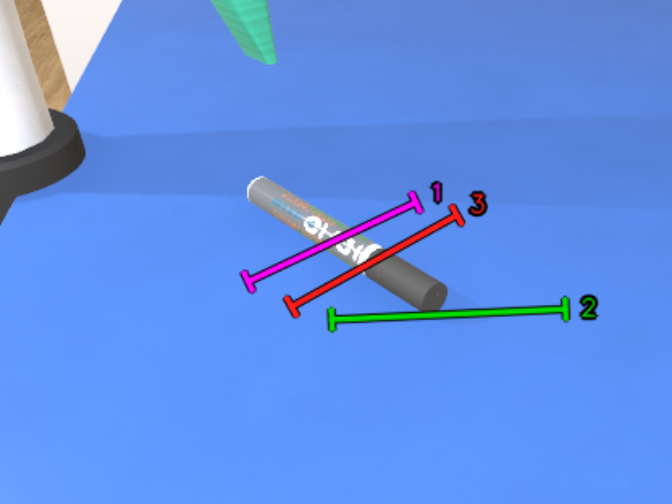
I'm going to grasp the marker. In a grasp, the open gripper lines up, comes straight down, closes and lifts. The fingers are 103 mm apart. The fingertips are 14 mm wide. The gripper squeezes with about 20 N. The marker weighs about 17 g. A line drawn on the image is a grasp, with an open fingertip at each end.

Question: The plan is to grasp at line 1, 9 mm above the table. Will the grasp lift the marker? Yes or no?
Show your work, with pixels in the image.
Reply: Open fingertips: [248, 281] and [415, 202]
Way in: clear.
The fingers overlap it by 8 mm from their tips.
Width at the pads: 15 mm
Once gripped, the pads press on it about 5° from head-on.
Weight: about 17 g
Center of mass: [338, 239], 0 mm horizontally from the middle of where it's gripped
The pads can hold that.
Answer: Yes
